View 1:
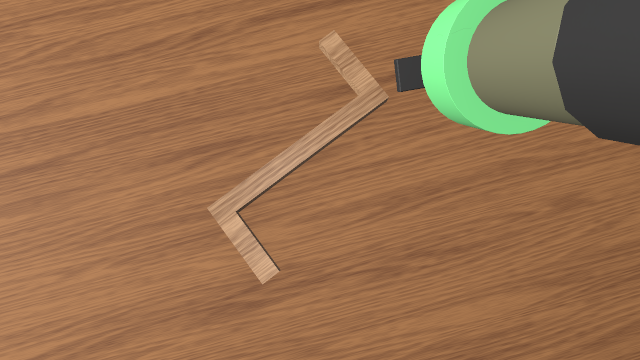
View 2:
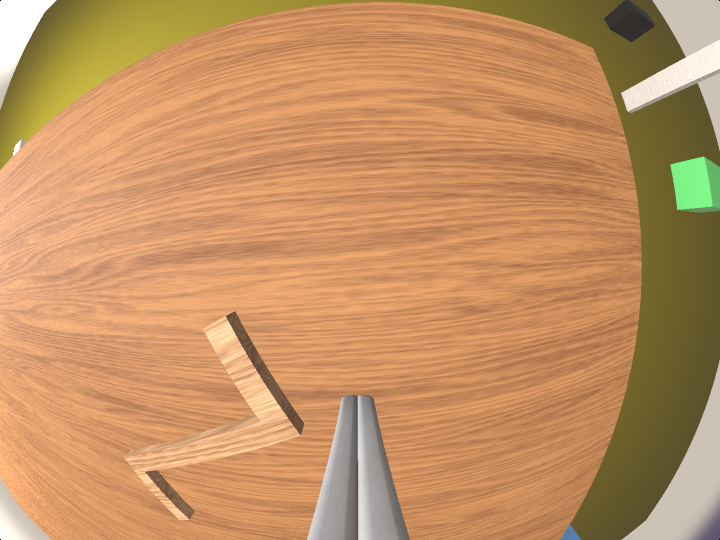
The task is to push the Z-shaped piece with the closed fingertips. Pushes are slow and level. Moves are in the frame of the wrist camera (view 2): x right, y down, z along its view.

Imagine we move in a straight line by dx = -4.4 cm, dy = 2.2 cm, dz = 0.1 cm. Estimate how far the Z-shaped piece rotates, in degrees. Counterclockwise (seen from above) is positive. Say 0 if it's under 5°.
0
